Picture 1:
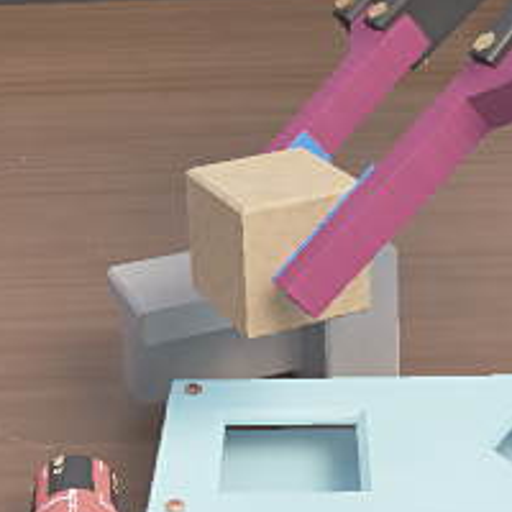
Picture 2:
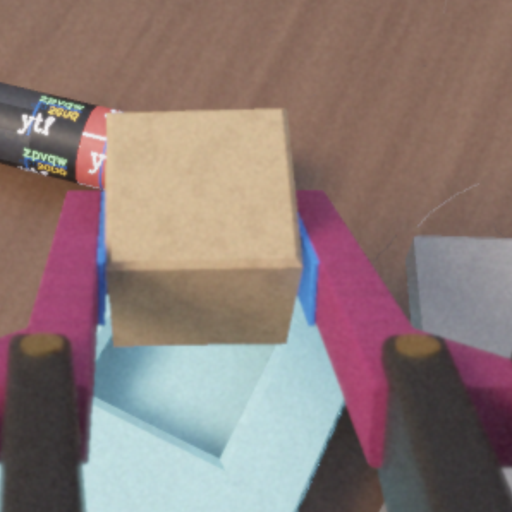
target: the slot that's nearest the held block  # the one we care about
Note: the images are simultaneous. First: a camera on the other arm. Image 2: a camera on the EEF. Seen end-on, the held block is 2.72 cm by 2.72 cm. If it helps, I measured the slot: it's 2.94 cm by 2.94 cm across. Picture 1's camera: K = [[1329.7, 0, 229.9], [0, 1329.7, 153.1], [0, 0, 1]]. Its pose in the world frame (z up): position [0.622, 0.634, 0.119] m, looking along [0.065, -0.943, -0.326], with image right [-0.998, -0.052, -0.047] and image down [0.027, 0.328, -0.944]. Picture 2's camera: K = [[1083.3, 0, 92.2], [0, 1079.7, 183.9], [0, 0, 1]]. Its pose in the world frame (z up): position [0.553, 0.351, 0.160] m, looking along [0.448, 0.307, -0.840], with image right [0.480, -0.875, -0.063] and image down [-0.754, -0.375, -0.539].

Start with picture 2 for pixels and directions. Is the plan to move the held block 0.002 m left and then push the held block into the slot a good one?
Not yet. Roll the held block 27.8 degrees clockwise, as seen from its tail end. Then make that move, and guide it straight in.
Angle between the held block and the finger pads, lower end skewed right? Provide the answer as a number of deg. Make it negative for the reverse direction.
1.9
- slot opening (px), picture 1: (289, 448)
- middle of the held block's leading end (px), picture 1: (279, 301)
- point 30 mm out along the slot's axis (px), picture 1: (284, 320)
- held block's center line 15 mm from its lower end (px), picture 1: (276, 233)
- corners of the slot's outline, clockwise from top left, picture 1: (224, 413), (356, 411), (361, 486), (216, 487)
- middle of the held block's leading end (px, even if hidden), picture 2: (196, 272)
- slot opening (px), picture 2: (183, 355)
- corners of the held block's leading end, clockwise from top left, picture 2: (120, 208), (268, 205), (279, 341), (119, 343)
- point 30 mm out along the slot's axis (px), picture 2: (184, 283)
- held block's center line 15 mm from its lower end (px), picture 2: (198, 226)
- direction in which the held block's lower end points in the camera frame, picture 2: [0.06, 0.54, 0.84]
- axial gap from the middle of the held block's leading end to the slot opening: 0.034 m
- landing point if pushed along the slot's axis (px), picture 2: (193, 354)
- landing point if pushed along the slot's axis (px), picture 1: (284, 443)
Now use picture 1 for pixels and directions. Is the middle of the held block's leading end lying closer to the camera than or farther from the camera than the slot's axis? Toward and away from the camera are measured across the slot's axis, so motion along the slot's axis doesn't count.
farther
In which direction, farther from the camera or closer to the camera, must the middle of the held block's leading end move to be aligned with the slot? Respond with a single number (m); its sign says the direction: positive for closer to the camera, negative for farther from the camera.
0.002
